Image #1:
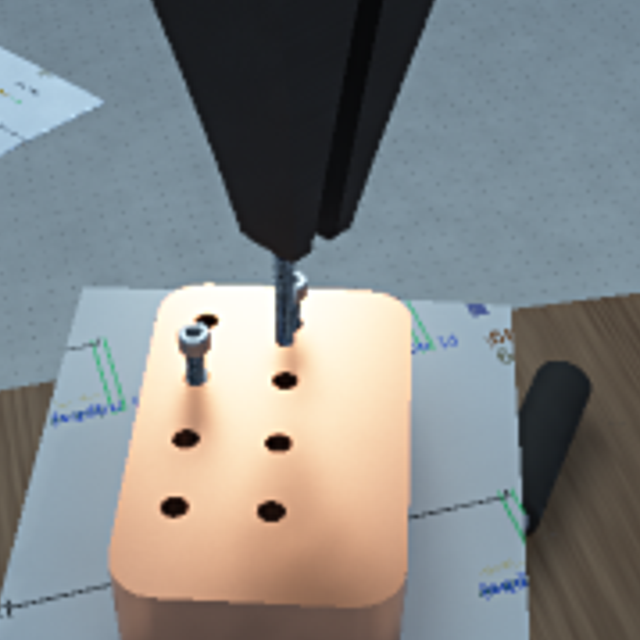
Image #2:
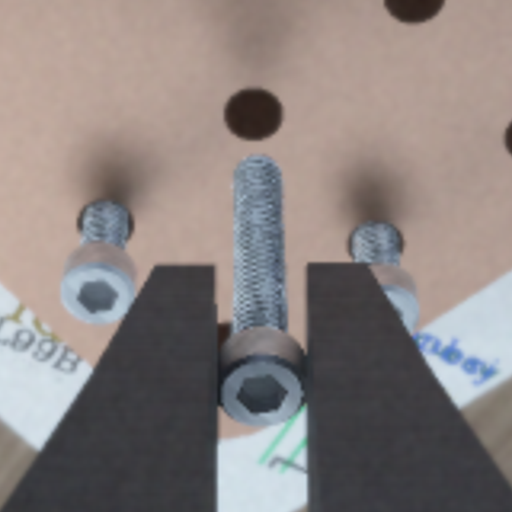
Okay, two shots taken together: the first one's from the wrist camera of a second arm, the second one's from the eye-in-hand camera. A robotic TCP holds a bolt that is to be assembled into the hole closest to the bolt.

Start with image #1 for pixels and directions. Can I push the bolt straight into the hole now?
Yes. It's lined up and straight, so guide it straight in.
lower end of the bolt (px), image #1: [284, 340]
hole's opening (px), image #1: [285, 380]
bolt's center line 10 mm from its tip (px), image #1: [284, 284]
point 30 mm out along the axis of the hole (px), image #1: [284, 207]
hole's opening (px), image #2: [253, 114]
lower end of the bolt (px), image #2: [257, 174]
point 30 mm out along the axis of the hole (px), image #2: [254, 405]
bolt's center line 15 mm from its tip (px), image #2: [260, 318]
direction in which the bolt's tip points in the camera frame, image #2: [0.00, -0.61, 0.79]
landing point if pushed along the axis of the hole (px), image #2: [257, 111]
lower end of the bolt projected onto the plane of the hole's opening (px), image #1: [285, 382]

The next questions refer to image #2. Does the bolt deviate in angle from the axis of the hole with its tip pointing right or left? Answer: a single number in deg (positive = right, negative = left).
0
